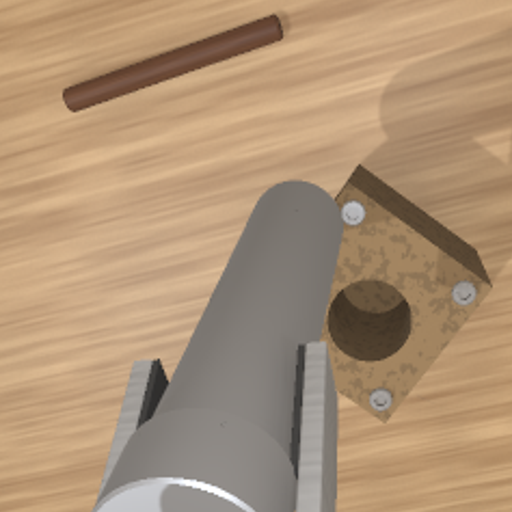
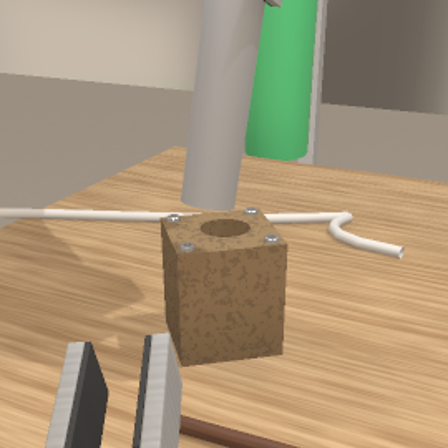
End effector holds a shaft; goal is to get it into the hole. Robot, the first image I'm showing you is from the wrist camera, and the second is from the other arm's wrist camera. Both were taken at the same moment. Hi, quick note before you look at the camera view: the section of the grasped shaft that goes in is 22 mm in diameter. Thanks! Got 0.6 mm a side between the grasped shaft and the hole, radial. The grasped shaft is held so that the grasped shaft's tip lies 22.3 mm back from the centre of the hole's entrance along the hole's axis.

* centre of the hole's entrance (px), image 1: (369, 321)
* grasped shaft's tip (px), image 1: (297, 226)
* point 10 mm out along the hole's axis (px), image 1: (368, 331)
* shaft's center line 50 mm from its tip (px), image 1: (264, 321)
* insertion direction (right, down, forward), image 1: [0.09, -0.37, 0.93]
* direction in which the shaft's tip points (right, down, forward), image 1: [0.10, -0.55, 0.83]
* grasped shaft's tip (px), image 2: (207, 204)
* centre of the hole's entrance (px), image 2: (225, 227)
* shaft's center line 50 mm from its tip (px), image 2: (225, 70)
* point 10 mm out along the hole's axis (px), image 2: (225, 206)
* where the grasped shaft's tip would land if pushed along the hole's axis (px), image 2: (208, 256)
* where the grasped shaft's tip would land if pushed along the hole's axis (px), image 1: (307, 212)

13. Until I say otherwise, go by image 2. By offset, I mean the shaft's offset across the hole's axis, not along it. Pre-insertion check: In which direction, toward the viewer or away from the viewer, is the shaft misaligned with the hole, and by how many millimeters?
Toward the viewer, 32.6 mm

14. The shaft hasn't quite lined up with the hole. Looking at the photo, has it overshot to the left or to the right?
It has overshot to the left.

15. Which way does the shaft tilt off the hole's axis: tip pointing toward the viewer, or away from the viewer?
toward

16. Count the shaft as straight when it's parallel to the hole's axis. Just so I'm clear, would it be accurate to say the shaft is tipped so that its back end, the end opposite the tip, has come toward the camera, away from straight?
No
